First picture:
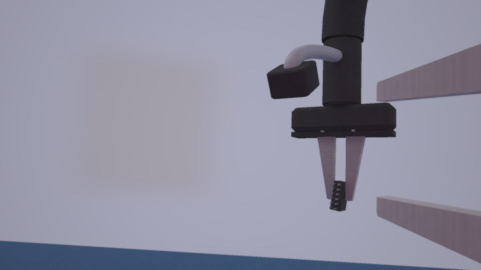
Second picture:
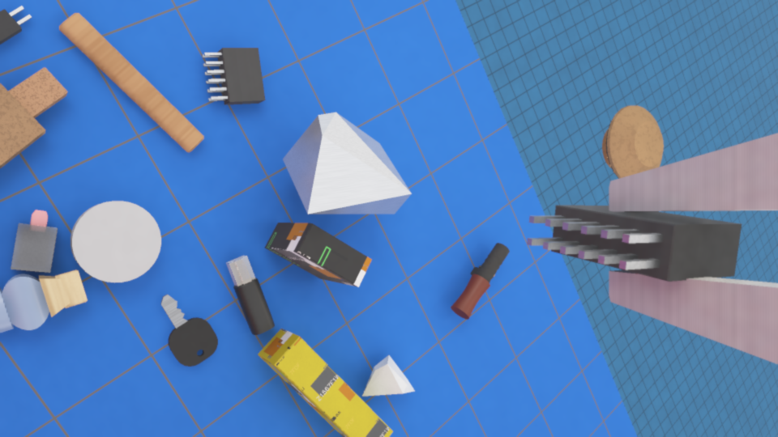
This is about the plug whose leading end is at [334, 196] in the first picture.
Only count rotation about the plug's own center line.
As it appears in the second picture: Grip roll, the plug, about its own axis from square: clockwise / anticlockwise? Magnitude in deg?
7.9° clockwise

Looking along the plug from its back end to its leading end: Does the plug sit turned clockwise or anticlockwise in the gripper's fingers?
Anticlockwise

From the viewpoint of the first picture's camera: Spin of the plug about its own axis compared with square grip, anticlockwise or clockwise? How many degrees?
7.9° clockwise
